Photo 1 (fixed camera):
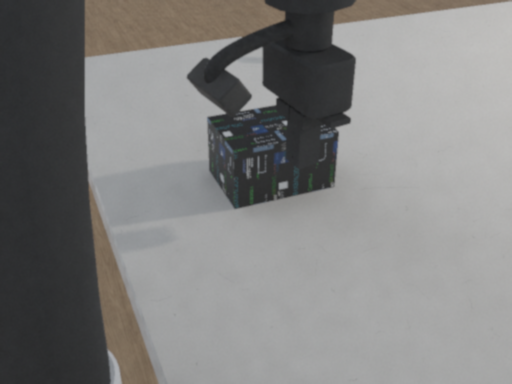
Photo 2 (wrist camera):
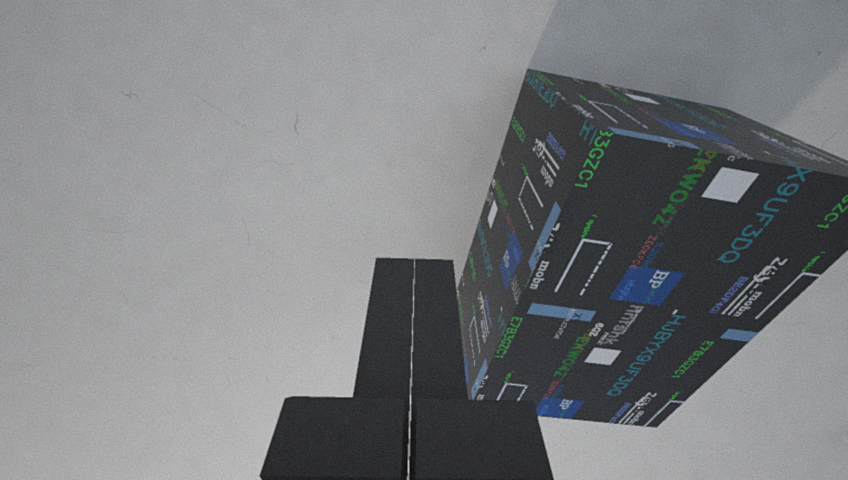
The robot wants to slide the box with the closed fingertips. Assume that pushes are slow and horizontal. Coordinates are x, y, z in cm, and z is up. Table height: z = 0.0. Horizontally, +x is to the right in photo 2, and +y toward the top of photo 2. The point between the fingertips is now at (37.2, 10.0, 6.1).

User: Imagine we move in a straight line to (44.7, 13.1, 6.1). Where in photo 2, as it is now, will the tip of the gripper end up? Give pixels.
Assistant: (699, 198)

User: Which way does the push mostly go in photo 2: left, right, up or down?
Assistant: right

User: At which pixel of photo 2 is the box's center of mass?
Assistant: (596, 260)

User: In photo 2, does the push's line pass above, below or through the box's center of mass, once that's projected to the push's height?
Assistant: Above it

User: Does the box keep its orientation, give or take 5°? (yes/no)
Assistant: no

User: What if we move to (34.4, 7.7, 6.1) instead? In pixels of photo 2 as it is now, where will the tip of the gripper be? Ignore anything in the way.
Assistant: (335, 334)

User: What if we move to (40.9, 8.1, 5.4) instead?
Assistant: (519, 309)

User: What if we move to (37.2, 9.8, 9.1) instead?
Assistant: (411, 374)

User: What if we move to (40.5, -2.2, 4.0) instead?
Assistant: (478, 421)

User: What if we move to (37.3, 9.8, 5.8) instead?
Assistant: (417, 283)

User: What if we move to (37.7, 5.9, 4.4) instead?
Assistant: (429, 329)

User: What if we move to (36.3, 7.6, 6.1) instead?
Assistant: (389, 336)
